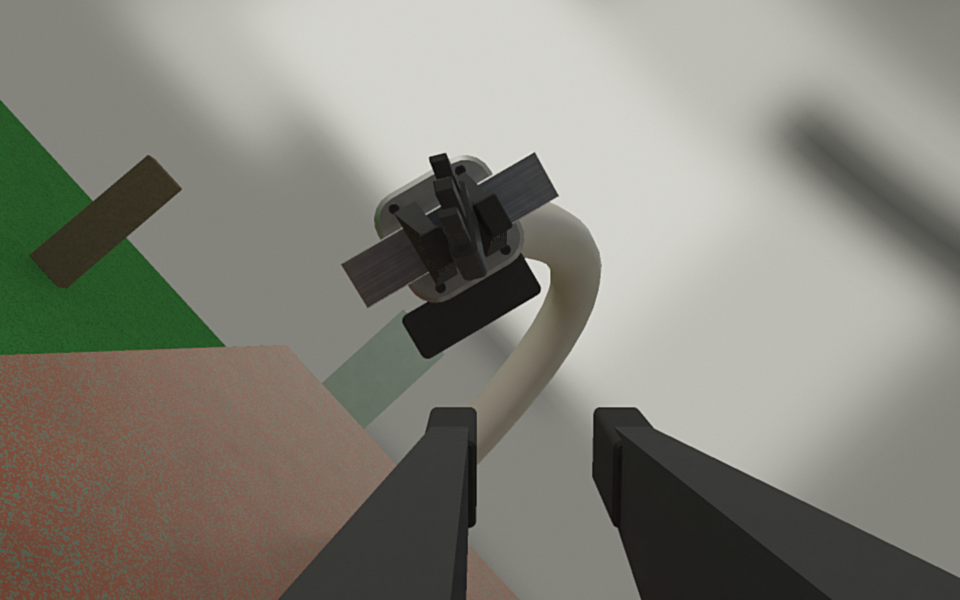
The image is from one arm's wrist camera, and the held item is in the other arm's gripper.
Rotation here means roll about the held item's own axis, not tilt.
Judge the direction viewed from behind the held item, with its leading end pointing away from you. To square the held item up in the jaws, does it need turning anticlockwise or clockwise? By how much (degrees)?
clockwise, 19 degrees

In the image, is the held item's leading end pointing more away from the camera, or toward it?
toward

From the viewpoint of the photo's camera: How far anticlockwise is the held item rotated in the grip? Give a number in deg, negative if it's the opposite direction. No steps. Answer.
-19

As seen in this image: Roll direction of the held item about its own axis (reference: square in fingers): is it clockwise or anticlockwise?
clockwise

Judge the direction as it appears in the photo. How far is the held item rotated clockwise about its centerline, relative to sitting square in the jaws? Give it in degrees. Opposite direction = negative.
19
